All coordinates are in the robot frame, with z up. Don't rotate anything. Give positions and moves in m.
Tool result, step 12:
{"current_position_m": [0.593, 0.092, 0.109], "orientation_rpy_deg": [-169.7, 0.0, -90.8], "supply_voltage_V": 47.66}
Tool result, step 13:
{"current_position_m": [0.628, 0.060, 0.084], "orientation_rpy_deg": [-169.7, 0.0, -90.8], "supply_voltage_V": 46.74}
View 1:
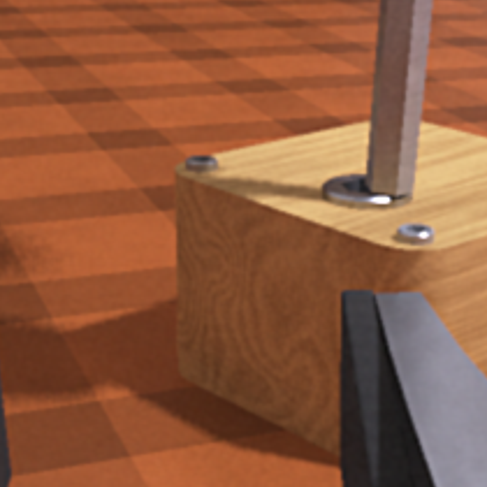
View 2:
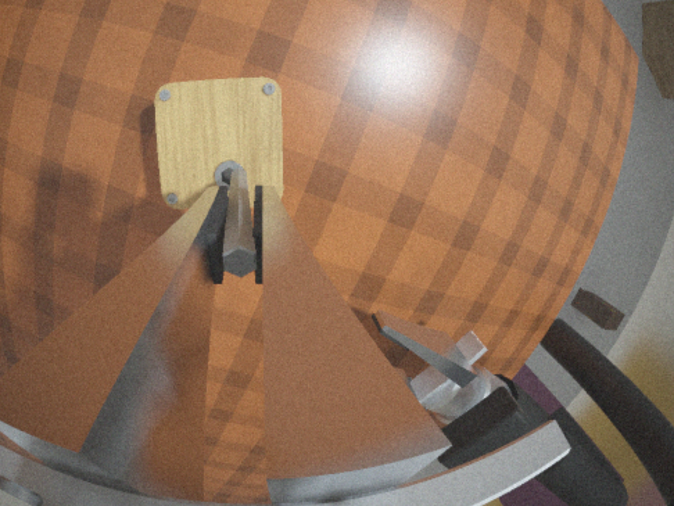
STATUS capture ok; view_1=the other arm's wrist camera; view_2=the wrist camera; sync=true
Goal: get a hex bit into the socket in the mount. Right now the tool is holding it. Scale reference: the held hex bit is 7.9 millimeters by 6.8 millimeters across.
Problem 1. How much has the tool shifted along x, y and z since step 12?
[0.035, -0.032, -0.025]

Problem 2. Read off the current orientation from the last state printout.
[-169.7, 0.0, -90.8]
